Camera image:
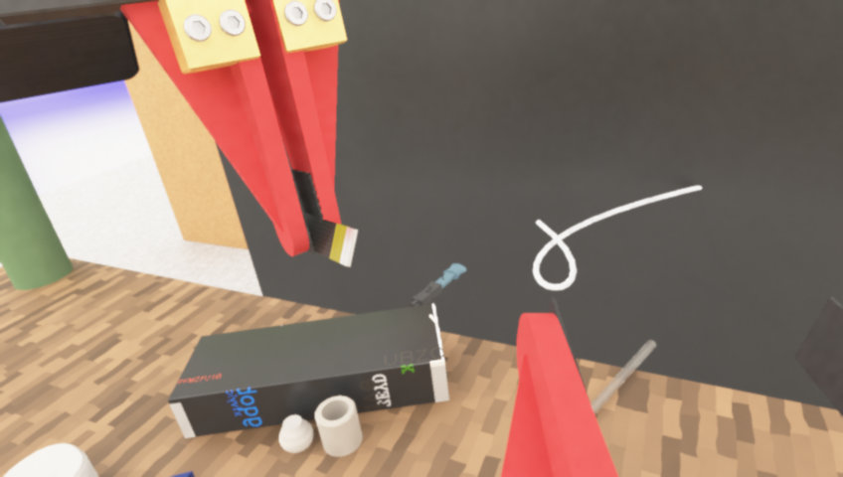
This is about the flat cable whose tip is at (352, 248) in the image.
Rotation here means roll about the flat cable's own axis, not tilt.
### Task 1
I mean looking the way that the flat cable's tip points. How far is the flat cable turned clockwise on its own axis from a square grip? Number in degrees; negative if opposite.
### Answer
-29
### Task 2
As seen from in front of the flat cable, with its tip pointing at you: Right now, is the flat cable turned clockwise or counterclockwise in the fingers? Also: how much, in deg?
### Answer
29 deg clockwise
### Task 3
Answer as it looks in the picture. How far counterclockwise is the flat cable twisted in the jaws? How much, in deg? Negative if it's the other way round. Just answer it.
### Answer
-29
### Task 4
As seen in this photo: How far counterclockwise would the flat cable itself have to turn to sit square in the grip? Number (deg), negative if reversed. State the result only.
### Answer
+29
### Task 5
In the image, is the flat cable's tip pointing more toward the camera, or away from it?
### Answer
toward
